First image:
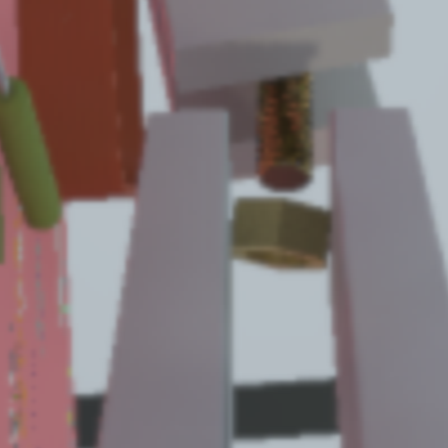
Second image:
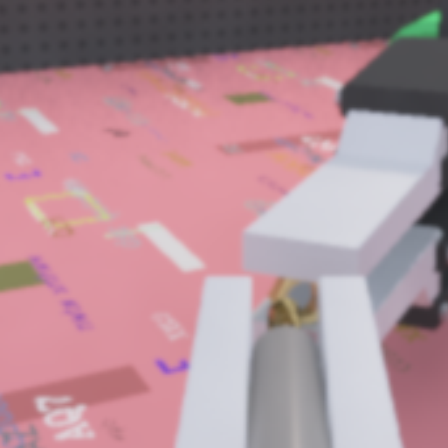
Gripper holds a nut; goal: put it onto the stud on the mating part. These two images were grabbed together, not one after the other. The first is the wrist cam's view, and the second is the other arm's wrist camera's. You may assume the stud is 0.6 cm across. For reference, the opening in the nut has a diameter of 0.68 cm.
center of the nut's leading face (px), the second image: (304, 299)
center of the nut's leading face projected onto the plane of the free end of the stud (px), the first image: (284, 160)
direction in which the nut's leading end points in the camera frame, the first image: [0.14, -0.93, 0.34]
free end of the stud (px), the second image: (284, 311)
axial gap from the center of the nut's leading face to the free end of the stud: 5.8 mm
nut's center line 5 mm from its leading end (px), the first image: (277, 258)

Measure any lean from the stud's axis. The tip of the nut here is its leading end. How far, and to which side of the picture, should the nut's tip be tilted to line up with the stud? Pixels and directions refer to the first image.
8° to the left

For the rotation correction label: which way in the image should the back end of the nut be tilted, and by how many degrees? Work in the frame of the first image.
Right, 8°
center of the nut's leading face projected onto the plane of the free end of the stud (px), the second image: (304, 311)
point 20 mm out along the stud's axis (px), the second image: (283, 272)

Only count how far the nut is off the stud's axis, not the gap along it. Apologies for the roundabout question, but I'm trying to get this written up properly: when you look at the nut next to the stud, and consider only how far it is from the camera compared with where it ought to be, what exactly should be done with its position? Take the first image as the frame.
Move it farther from the camera

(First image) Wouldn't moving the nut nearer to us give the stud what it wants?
No
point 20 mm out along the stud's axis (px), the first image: (284, 357)
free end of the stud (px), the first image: (284, 179)
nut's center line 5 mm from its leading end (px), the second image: (295, 293)

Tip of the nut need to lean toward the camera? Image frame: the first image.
No

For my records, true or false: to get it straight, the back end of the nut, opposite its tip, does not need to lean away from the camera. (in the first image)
True
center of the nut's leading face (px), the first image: (284, 209)
